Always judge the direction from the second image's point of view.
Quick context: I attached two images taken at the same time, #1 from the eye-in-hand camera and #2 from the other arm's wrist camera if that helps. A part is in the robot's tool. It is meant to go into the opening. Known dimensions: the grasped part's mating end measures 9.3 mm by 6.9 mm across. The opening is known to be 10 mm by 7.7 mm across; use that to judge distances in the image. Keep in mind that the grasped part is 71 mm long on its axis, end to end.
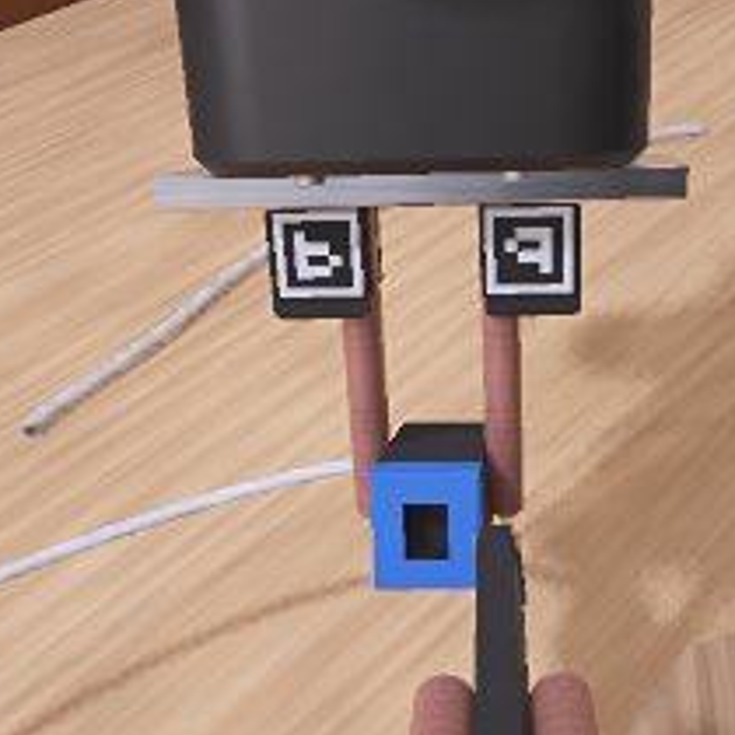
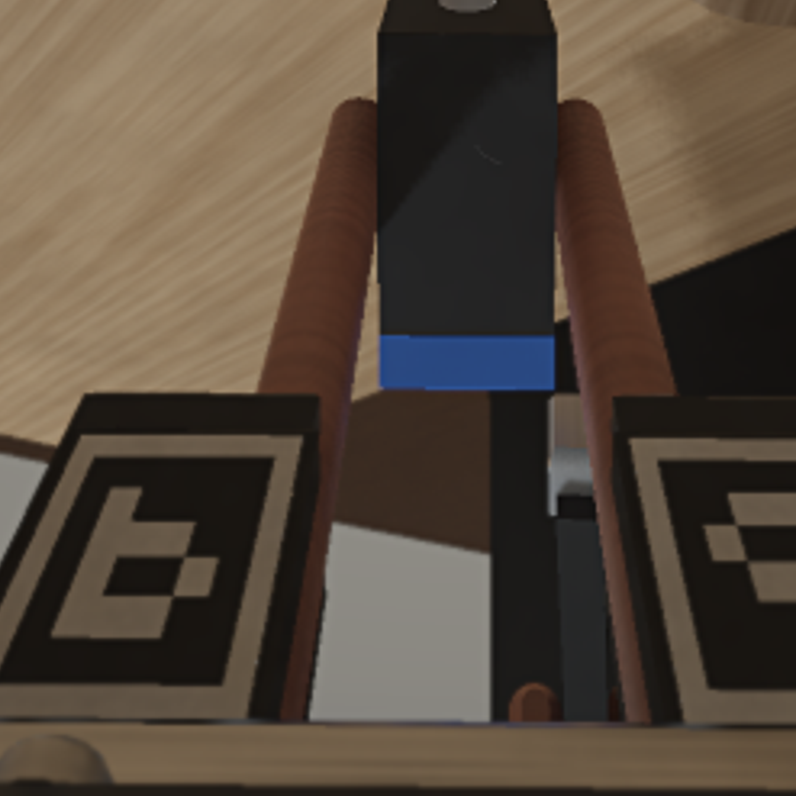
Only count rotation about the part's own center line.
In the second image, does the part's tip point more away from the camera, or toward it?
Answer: Toward
